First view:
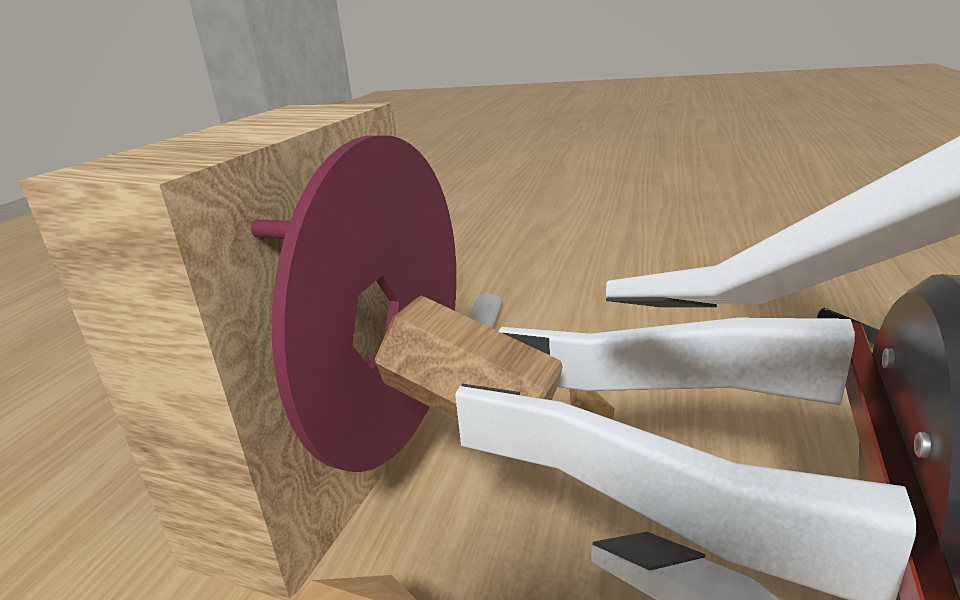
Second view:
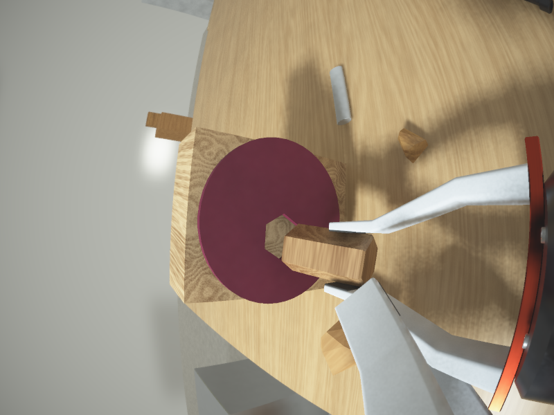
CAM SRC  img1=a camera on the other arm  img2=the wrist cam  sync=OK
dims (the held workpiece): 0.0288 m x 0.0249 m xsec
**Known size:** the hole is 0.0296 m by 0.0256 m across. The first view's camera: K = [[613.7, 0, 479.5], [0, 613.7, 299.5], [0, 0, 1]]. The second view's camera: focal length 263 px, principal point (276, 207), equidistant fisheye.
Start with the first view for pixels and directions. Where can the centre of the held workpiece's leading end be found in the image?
(399, 337)
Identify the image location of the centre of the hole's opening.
(377, 322)
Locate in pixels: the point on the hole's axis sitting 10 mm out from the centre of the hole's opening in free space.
(405, 325)
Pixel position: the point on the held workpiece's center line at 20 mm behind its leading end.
(457, 366)
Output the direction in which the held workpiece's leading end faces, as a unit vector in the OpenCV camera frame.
[-0.88, -0.40, 0.25]
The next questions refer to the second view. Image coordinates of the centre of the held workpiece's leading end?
(293, 247)
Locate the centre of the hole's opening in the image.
(282, 236)
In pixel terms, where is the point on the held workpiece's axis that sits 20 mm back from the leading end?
(323, 253)
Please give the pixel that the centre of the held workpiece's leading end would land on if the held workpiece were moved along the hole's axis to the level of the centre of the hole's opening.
(283, 245)
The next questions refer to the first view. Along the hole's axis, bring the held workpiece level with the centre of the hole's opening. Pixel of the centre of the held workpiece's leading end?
(369, 334)
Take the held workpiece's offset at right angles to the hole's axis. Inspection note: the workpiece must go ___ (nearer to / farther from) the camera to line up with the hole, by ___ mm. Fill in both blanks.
Farther from, 3.7 mm
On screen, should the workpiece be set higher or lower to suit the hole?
higher
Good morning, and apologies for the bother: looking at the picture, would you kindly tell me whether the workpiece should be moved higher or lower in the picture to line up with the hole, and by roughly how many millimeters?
Higher, by 3.9 mm
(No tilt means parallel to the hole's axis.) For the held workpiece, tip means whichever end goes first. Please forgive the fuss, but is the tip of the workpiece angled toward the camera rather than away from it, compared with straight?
Yes
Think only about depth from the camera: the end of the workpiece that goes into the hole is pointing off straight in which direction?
Toward the camera
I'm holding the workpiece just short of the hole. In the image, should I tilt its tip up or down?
Down
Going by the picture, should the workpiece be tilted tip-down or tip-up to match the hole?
tip-down
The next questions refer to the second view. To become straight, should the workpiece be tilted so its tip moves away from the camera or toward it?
It should be tilted so its tip moves away from the camera.
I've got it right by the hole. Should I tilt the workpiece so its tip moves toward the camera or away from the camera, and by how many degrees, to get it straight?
Tip away from the camera, 19°
